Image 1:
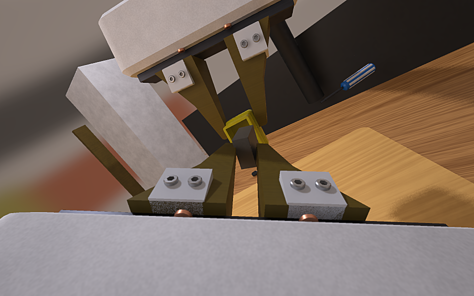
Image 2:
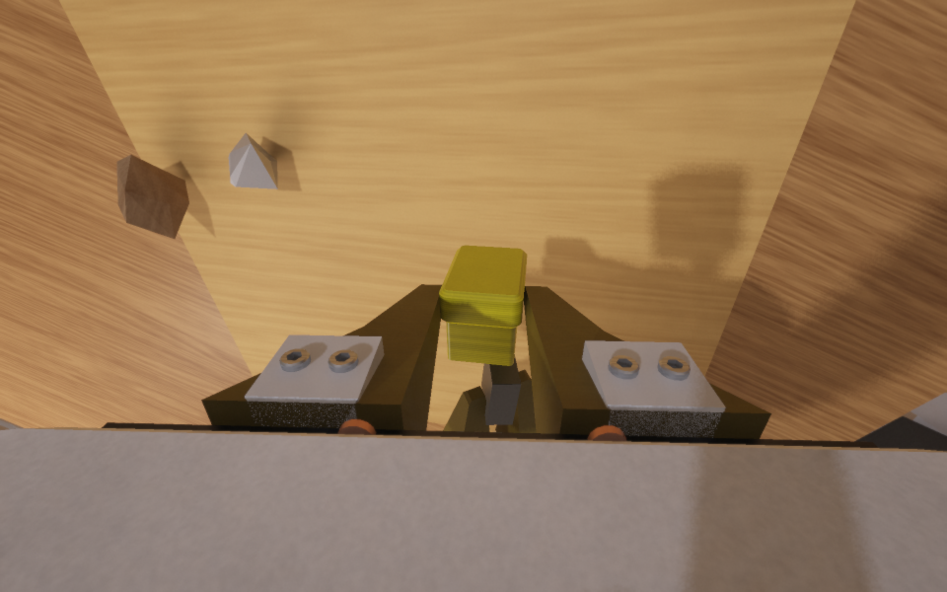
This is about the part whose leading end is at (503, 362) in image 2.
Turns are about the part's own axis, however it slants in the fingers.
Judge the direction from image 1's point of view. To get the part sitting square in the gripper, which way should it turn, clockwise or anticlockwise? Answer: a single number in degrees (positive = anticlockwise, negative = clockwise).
-17
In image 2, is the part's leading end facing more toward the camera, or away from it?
Toward
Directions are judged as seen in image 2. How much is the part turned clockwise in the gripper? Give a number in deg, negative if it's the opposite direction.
17
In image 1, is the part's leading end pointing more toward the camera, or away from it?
Away
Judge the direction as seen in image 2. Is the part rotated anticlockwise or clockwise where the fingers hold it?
Clockwise
